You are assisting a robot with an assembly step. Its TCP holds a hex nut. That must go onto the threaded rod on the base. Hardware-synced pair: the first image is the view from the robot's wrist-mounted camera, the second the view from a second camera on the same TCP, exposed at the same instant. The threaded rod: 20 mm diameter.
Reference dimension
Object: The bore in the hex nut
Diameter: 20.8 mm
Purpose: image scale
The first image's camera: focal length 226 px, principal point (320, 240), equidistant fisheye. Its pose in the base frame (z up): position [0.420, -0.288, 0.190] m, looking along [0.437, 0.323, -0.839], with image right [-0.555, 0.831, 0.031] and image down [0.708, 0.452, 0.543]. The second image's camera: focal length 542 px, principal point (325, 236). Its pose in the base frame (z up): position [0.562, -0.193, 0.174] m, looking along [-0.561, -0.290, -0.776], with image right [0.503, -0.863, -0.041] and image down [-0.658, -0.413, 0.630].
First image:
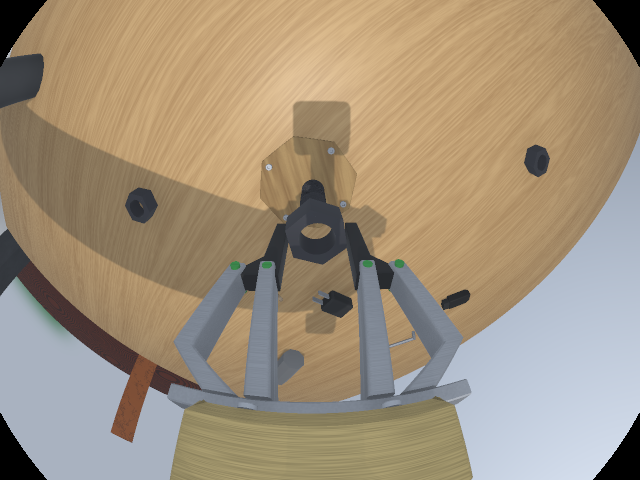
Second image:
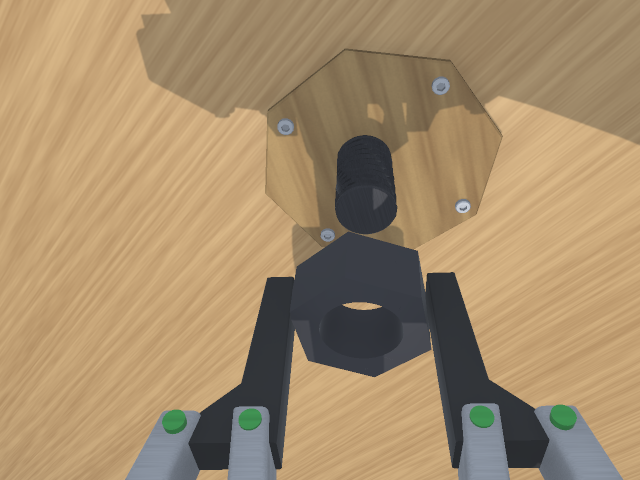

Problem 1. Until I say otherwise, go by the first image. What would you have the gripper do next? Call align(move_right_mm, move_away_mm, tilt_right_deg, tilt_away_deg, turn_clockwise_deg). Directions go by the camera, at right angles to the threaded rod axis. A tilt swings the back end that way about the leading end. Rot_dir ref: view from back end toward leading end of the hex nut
align(-1.4, 0.4, -2, 0, 0)
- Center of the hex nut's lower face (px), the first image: (315, 224)
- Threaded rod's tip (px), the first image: (313, 204)
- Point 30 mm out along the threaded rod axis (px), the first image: (313, 224)
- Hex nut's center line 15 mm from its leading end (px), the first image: (317, 237)
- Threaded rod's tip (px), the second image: (365, 211)
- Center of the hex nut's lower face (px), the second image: (362, 283)
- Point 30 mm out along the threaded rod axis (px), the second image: (367, 277)
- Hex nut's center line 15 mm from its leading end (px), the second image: (361, 325)
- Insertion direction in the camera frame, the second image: [0.04, -0.63, 0.78]
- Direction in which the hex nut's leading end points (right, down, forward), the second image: [0.08, -0.63, 0.77]
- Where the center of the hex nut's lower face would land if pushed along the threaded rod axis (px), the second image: (361, 212)
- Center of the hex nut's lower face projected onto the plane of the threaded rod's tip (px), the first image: (315, 204)
